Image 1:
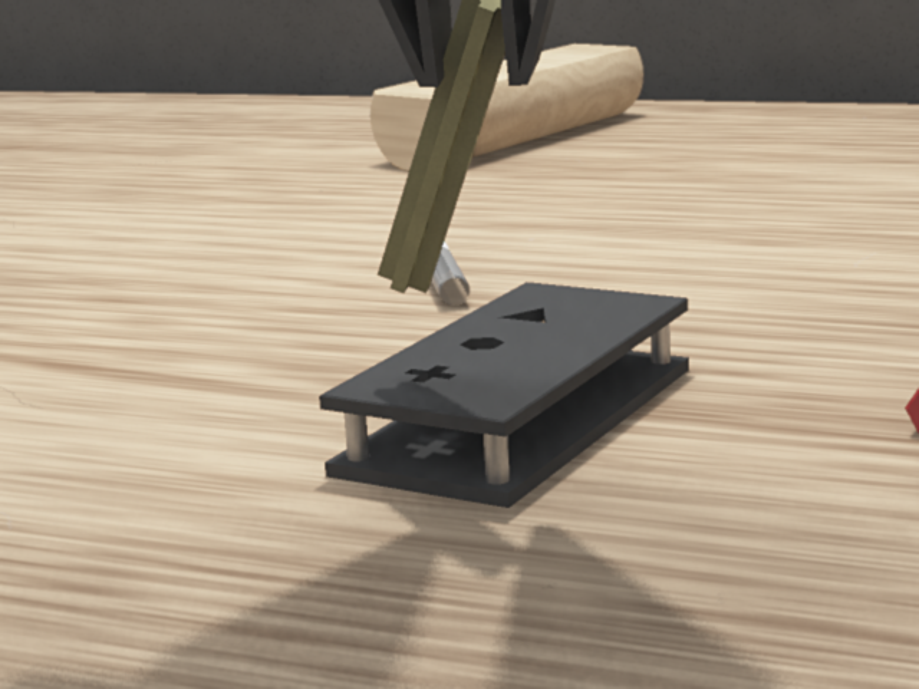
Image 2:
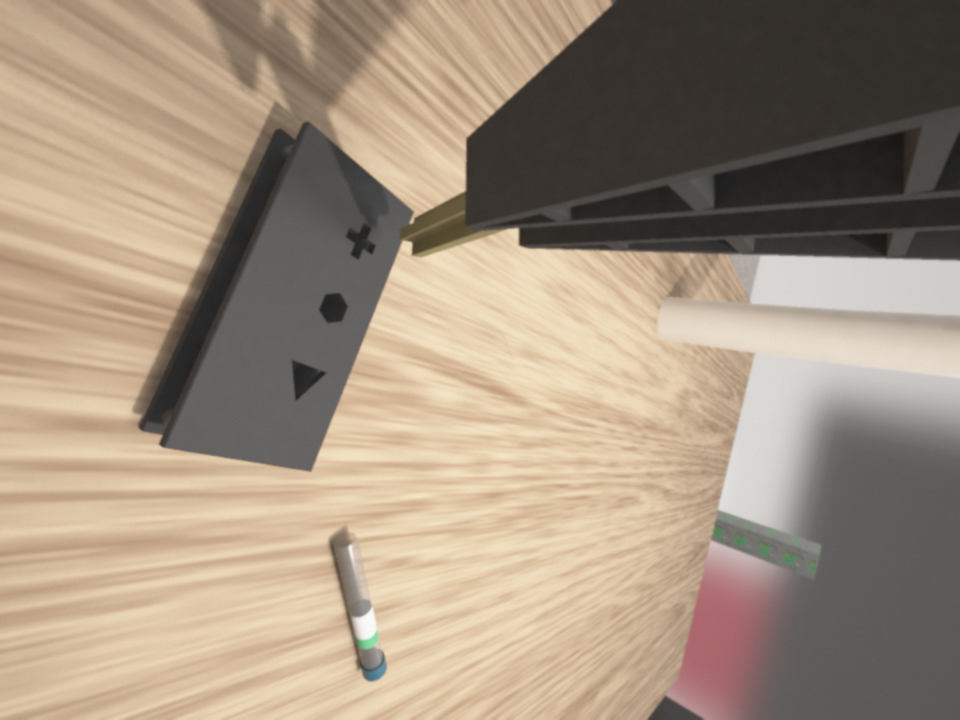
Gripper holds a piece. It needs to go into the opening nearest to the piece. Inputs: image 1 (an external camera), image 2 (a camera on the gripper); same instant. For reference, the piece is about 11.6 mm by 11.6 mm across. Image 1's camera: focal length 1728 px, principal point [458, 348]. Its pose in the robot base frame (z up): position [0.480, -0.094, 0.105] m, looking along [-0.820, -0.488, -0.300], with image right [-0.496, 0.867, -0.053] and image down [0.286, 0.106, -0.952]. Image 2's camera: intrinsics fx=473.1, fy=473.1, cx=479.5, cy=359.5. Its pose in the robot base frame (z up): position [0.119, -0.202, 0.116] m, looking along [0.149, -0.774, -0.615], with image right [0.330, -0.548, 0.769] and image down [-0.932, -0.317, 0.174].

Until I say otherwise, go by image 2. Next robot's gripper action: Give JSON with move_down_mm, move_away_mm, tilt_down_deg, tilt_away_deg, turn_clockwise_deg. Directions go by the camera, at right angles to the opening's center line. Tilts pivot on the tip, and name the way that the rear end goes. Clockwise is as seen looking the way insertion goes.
{"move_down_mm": 1.5, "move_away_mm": -4.6, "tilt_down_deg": 9, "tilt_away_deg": 20, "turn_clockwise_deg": 18}
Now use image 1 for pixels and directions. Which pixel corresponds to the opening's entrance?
[430, 373]
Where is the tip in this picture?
[403, 281]
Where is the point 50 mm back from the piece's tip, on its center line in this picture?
[469, 73]
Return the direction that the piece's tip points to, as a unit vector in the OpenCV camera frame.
[-0.29, 0.85, 0.45]
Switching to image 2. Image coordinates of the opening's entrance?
[361, 241]
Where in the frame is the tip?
[417, 238]
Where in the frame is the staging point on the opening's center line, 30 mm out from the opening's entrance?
[424, 243]
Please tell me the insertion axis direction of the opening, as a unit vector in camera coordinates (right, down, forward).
[-0.77, -0.17, 0.62]
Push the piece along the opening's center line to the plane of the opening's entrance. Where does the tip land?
[372, 237]
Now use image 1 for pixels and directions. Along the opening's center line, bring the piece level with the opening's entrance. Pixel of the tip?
[409, 376]
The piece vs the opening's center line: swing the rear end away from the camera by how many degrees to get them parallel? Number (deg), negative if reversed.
11
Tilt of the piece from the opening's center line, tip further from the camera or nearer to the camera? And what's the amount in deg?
Further, 11°
